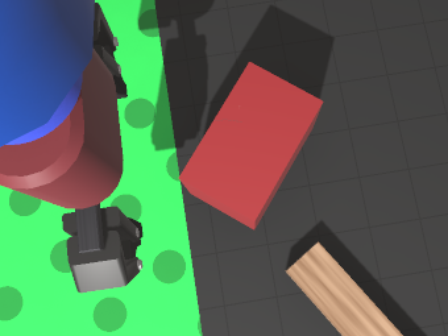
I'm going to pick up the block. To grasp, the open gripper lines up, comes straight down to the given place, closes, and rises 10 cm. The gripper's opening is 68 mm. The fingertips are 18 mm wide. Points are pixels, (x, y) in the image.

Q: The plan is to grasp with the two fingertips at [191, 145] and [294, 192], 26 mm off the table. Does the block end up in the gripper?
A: Yes
